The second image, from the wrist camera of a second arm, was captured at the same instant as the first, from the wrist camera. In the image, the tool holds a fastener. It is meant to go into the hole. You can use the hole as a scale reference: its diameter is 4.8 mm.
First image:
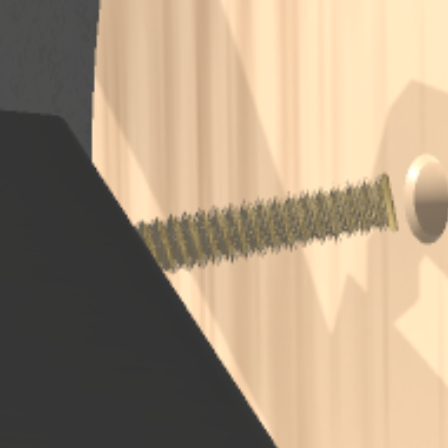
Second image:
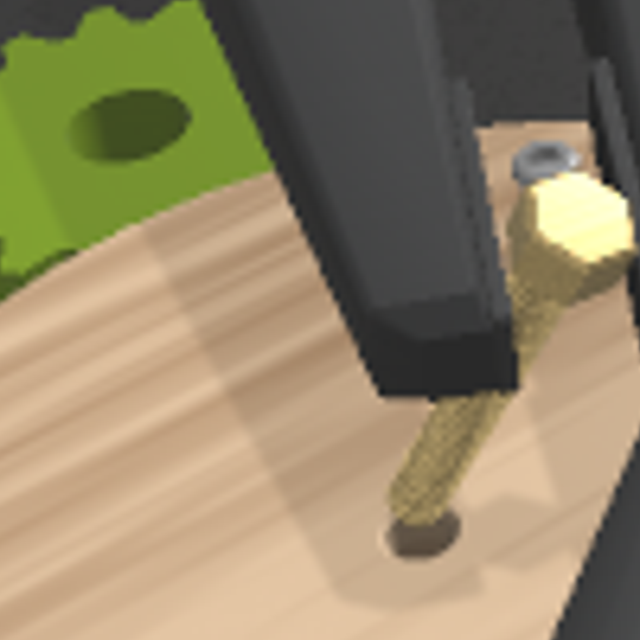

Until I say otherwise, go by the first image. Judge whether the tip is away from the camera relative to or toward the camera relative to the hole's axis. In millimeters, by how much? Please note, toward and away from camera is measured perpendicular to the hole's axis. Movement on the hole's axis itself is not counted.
0.1 mm toward
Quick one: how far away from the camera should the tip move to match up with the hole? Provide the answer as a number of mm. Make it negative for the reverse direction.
0.1
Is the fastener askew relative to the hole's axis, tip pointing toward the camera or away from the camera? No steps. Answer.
toward
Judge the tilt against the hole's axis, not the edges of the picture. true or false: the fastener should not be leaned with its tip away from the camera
false
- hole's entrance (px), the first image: (426, 199)
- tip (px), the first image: (392, 202)
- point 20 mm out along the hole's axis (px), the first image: (132, 211)
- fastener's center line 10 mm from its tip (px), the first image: (236, 232)
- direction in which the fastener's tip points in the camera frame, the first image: [0.96, -0.18, -0.21]
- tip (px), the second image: (414, 502)
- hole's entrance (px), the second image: (419, 530)
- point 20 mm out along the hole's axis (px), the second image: (378, 295)
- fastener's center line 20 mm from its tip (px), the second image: (509, 339)
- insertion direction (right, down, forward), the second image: [-0.01, 0.81, 0.59]
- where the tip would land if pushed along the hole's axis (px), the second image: (419, 529)
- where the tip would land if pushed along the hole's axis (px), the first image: (427, 200)
